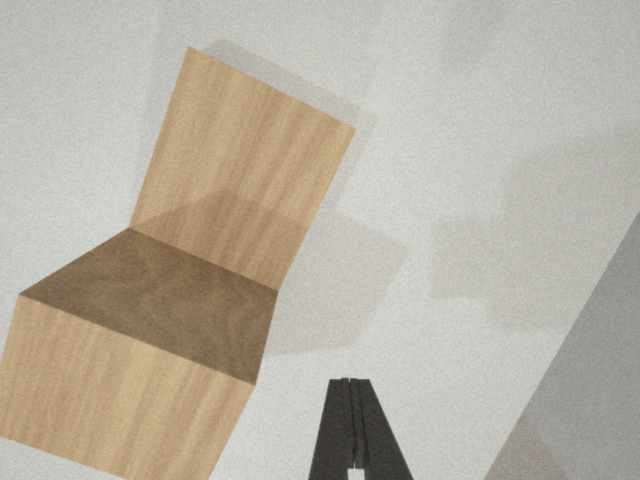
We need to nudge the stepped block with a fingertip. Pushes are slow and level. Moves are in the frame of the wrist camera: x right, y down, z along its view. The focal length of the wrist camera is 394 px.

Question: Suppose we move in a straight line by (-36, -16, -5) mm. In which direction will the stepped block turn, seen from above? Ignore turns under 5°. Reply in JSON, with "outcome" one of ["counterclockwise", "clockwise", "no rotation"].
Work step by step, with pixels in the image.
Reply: The push goes from (348, 390) to (221, 338).
In the image, it goes mostly left.
The center of mass is at (182, 300). Projected to the push's height, it's at (153, 341).
The push's line passes above the center of mass.
Pushing left, above the center of mass, turns it counterclockwise.
Answer: {"outcome": "counterclockwise"}

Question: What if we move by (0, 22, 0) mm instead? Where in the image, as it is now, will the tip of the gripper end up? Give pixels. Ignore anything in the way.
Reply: (348, 463)

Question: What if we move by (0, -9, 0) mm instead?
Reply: (348, 358)

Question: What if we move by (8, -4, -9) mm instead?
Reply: (382, 386)

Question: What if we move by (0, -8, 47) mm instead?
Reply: (340, 326)

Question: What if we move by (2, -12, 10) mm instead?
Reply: (352, 342)
